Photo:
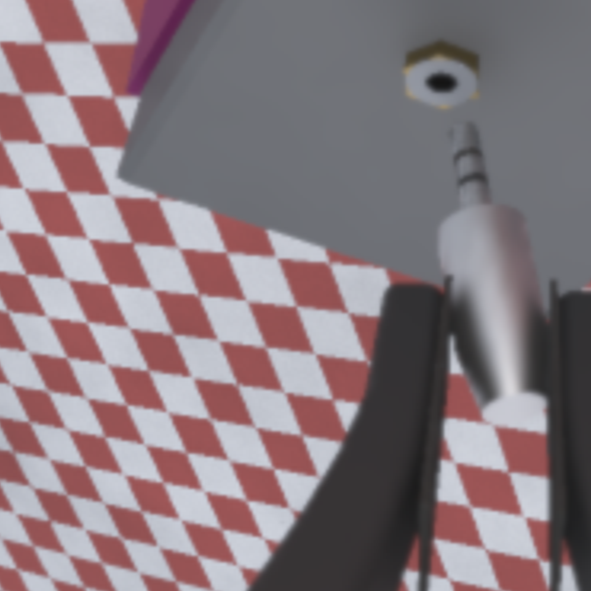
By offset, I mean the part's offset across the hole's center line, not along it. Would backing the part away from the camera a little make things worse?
Yes

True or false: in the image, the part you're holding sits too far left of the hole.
False

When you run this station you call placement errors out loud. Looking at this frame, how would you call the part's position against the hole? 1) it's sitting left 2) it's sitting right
2

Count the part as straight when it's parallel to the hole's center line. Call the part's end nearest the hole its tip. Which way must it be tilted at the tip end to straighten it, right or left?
right

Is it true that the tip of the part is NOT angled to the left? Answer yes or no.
no
